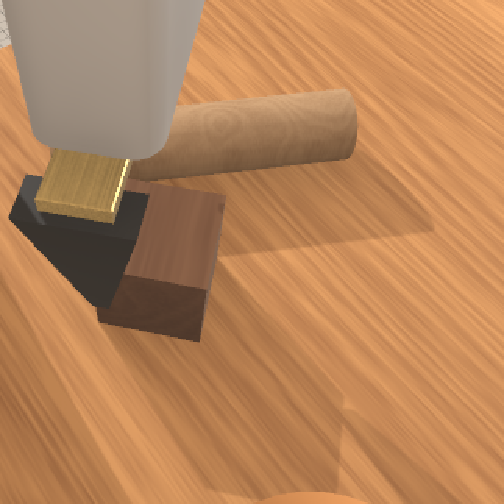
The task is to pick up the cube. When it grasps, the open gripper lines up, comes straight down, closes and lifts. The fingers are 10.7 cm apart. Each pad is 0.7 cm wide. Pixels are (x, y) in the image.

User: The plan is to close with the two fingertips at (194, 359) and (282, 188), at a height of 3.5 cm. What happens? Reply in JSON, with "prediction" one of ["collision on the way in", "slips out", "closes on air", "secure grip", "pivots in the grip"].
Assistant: {"prediction": "slips out"}
